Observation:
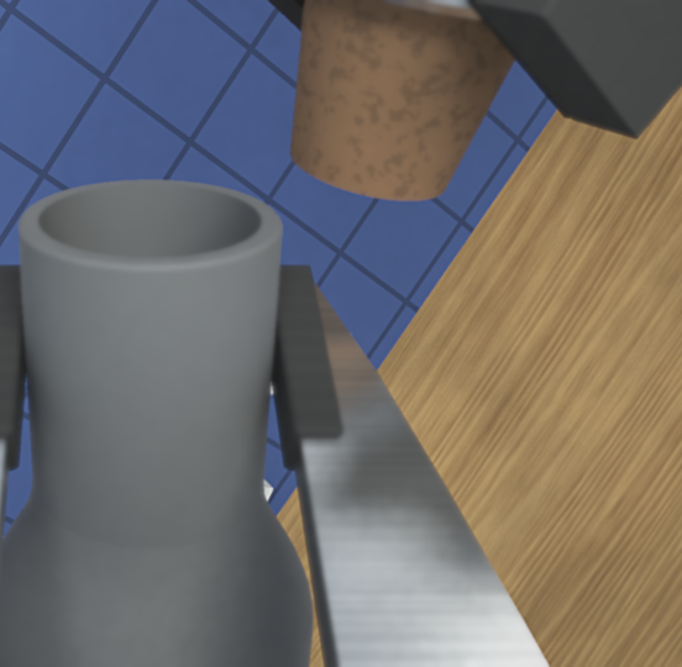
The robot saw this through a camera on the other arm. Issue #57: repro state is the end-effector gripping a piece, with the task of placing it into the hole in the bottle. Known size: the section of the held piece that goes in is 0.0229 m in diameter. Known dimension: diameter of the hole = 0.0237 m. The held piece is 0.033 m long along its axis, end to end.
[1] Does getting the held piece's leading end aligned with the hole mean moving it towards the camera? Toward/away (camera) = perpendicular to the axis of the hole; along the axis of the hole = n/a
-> Yes
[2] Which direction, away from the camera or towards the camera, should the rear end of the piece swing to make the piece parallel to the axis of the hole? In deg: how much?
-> Away, 4°
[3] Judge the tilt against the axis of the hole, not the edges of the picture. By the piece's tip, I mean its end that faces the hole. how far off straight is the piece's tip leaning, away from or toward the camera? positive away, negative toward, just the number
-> +4°
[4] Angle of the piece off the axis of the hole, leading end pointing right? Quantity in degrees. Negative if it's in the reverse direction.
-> -9
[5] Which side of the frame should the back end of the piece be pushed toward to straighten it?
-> Left
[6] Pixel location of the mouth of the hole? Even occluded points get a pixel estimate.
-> (149, 217)
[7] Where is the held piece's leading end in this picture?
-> (367, 167)
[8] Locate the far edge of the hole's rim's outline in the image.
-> (162, 184)
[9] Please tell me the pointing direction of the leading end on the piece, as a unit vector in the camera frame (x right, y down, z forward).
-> [-0.14, 0.84, 0.52]
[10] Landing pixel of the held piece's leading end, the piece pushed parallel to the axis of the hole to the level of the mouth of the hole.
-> (365, 181)
